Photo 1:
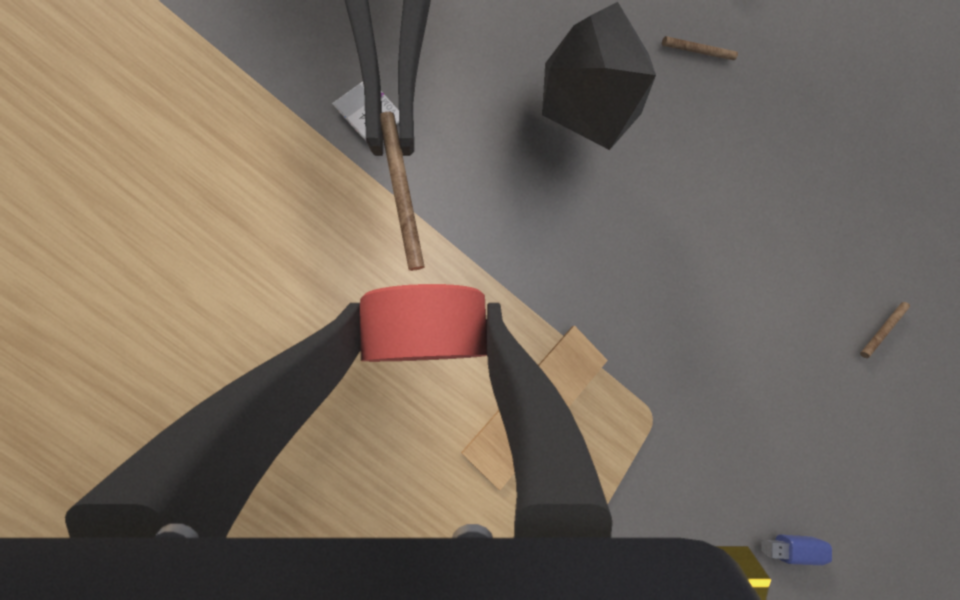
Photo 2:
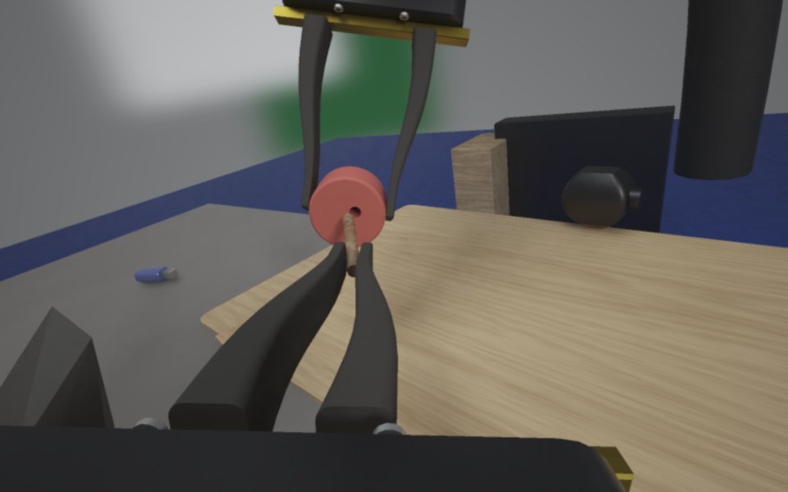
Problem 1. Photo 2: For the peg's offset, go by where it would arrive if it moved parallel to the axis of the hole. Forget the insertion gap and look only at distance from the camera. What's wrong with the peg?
Too far from the camera.
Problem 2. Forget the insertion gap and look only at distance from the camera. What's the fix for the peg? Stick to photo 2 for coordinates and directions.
Move it toward the camera.
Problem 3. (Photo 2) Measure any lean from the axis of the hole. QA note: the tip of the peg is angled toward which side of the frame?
Left
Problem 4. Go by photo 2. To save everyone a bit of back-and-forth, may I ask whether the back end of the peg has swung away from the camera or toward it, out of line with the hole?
Toward
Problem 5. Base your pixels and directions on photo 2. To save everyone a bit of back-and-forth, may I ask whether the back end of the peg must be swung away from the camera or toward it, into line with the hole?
Away
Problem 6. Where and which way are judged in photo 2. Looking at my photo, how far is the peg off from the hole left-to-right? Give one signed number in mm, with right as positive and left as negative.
-2.2 mm
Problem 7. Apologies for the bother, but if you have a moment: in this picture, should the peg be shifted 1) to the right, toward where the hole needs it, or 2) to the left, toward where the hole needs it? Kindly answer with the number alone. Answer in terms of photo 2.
1
